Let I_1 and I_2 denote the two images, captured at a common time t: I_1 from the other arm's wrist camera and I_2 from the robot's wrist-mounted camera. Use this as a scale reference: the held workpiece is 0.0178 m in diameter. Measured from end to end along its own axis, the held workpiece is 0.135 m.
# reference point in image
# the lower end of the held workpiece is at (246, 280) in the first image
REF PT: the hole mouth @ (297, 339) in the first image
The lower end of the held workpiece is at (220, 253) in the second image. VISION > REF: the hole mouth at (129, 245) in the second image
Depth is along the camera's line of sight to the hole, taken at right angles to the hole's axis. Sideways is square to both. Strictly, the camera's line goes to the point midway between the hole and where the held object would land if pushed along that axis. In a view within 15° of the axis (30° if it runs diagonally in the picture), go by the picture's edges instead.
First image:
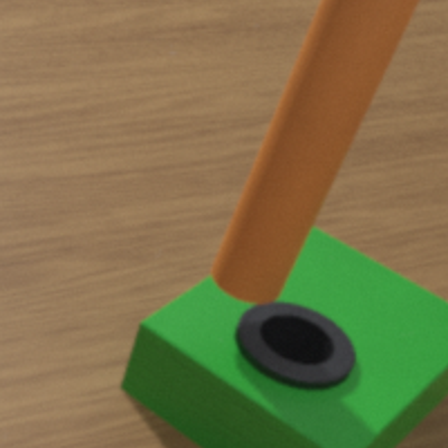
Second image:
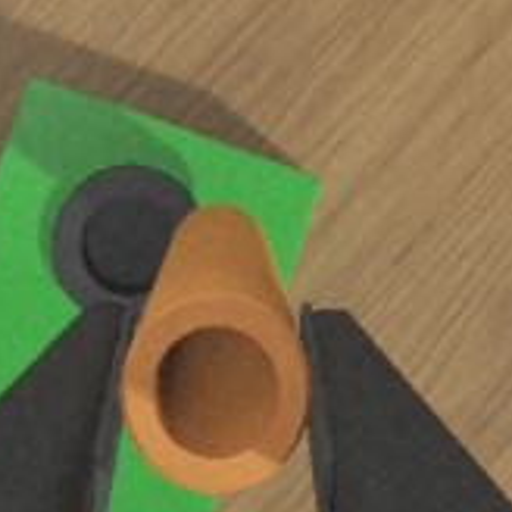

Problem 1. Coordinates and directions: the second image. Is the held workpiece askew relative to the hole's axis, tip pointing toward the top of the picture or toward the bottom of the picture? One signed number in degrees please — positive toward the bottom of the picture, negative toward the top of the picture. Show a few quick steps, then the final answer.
Tip at (220, 253)
50 mm back along its center line: (219, 285)
If it were straight, that would be at (232, 279)
The difference has a component of 5.4 px toward the bottom of the picture
At about 7.0 px/mm, that's 5.4 / 7.0 = 0.8 mm
Its tail end leans asin(0.8 / 50) = 1° that way, so its tip points toward the top of the picture
So: -1

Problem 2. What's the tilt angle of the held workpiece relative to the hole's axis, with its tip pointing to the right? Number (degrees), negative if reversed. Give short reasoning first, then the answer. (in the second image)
Tip at (220, 253)
50 mm back along its center line: (219, 285)
If it were straight, that would be at (232, 279)
The difference has a component of 13.2 px to the left
At about 6.73 px/mm, that's 13.2 / 6.73 = 2.0 mm
Its tail end leans asin(2.0 / 50) = 2° that way, so its tip points to the right
So: 2

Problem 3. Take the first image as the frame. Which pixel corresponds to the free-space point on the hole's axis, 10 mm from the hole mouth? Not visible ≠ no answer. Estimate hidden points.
(309, 309)

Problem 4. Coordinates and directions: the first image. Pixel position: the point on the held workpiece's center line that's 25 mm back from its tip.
(281, 200)

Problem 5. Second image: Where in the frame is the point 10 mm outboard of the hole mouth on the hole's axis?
(128, 249)

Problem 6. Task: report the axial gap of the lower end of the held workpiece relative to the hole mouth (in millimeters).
11.2

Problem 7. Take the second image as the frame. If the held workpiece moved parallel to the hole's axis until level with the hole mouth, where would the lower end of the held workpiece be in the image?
(217, 248)

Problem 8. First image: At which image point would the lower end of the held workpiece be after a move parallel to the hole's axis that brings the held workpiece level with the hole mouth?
(233, 313)
